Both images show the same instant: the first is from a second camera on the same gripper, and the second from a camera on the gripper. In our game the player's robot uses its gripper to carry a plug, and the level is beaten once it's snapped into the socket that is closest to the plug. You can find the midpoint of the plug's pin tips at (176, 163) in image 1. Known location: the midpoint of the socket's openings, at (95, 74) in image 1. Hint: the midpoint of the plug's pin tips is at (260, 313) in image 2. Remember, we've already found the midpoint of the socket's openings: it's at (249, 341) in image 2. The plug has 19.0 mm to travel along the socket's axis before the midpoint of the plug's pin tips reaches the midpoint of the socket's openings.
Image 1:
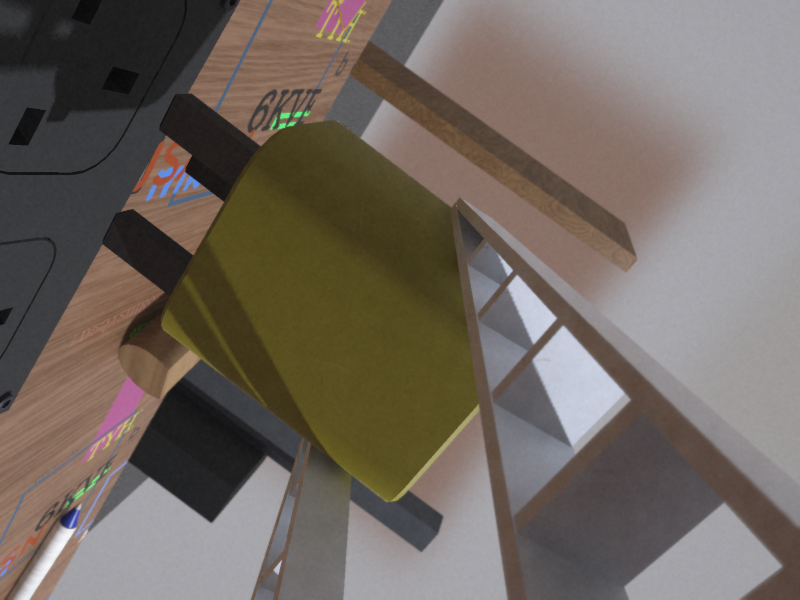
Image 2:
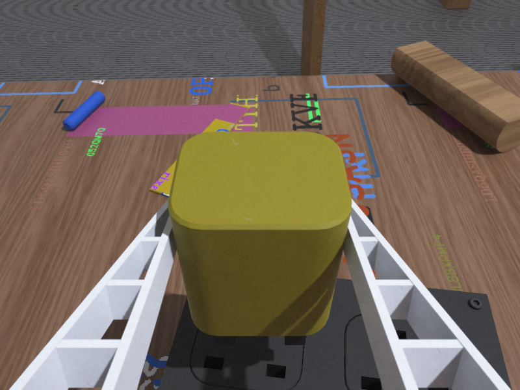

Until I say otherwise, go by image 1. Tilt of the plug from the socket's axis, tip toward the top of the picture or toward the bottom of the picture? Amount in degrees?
1 degree up

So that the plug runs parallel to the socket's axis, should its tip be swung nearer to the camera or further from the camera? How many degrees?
0 degrees

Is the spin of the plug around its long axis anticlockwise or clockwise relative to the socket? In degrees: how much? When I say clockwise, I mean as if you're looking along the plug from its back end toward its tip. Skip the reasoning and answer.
8 degrees anticlockwise

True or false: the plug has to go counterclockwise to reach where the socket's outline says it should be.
False.

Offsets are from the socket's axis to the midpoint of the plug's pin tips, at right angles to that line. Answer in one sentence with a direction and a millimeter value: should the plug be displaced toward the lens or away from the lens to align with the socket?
It should be displaced 2.0 mm toward the lens.

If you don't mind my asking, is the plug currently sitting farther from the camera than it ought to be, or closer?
farther

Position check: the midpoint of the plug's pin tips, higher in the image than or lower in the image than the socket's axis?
Lower

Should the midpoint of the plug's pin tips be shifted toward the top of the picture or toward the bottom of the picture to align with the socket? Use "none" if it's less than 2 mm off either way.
Up
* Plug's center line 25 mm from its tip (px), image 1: (293, 252)
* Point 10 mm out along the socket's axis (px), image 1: (143, 109)
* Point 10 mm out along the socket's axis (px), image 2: (247, 327)
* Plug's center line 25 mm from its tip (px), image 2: (260, 269)
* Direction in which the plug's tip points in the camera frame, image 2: [0.00, 0.71, 0.70]
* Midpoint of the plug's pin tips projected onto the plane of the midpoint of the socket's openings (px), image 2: (261, 340)
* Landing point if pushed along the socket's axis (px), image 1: (87, 98)
